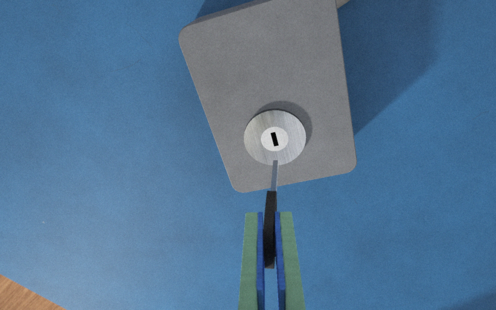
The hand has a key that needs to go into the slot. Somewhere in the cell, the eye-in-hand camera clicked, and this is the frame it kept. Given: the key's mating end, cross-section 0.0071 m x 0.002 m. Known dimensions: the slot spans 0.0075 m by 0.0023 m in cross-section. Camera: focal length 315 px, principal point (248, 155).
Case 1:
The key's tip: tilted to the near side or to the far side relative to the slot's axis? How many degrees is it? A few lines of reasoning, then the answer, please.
If it were straight, the key would be seen about 31° from end-on
It's seen about 41° from end-on
Its rear end leans 41 - 31 = 10° to the far side, so its tip points to the near side
Answer: 10° to the near side
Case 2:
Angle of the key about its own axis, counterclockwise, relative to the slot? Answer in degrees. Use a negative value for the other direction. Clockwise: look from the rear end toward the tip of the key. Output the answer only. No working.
-13
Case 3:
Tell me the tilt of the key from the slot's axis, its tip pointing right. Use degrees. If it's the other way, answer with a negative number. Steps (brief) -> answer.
Tip at (276, 162)
30 mm back along its center line: (271, 217)
If it were straight, that would be at (277, 207)
The difference has a component of 6.5 px left
At about 2.88 px/mm, that's 6.5 / 2.88 = 2.3 mm
Its rear end leans asin(2.3 / 30) = 4° that way, so its tip points right
Answer: 4
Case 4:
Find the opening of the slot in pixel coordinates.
(274, 139)
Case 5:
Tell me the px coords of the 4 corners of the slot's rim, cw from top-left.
(270, 132), (275, 131), (278, 145), (274, 146)
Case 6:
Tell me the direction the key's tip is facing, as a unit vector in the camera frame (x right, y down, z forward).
[0.12, -0.63, 0.76]
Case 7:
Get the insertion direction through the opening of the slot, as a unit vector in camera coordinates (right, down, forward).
[0.06, -0.50, 0.86]
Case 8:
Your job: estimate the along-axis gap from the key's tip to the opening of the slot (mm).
20.3
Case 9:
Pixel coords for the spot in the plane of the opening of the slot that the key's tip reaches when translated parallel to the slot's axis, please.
(275, 140)
